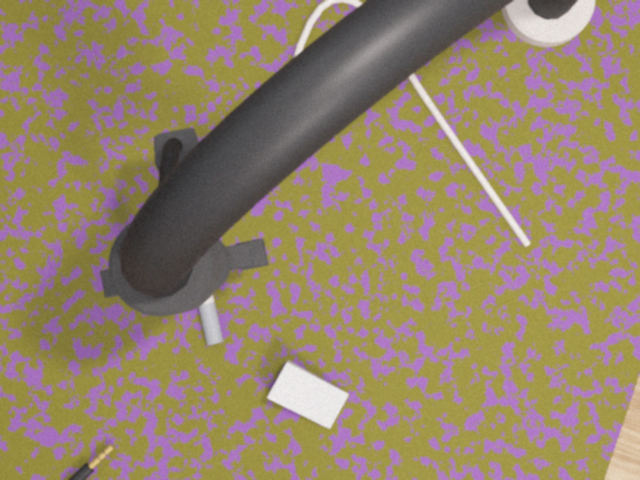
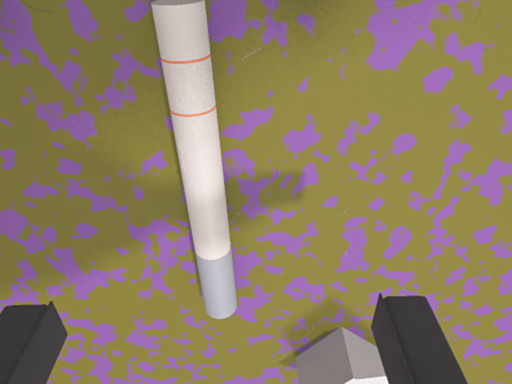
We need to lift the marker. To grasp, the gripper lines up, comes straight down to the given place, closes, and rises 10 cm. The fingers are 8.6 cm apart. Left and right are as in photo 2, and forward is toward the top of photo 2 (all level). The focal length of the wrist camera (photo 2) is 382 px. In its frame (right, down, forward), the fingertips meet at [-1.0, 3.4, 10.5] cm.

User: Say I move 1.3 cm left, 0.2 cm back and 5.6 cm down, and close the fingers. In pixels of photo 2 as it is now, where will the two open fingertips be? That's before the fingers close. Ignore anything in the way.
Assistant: [85, 204] and [302, 199]

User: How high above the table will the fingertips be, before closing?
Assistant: 1.3 cm

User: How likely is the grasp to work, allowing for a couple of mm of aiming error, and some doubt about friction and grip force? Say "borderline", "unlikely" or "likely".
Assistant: borderline

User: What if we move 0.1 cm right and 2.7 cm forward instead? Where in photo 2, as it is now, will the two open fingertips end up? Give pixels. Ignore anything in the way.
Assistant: [32, 245] and [398, 237]

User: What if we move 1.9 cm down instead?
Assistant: [84, 267] and [358, 261]

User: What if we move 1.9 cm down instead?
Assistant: [85, 267] and [358, 261]

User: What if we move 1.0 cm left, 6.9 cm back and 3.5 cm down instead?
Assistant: [114, 351] and [305, 346]

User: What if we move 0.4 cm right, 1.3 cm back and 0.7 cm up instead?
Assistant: [78, 367] and [387, 360]

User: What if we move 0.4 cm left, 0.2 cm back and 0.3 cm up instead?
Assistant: [42, 331] and [360, 324]
